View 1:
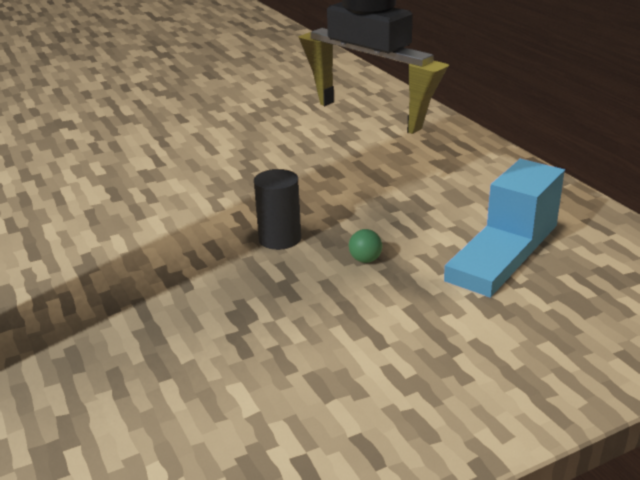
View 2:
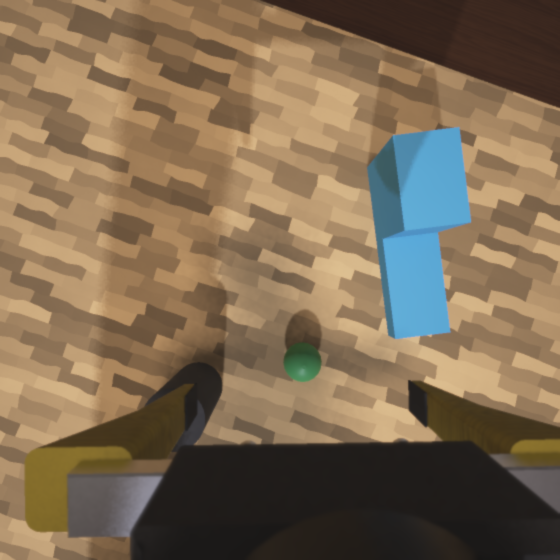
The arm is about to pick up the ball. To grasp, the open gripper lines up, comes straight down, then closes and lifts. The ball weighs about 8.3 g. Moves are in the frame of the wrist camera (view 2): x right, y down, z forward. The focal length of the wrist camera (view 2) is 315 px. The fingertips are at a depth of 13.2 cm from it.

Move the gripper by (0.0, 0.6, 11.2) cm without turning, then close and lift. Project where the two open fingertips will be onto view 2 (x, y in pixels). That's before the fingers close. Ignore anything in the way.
(235, 352) and (349, 350)

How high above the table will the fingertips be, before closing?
1.7 cm

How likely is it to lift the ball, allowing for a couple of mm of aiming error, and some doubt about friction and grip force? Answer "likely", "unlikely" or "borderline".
likely

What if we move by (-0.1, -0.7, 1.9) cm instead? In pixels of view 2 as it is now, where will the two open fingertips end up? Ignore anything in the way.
(205, 368) and (389, 365)
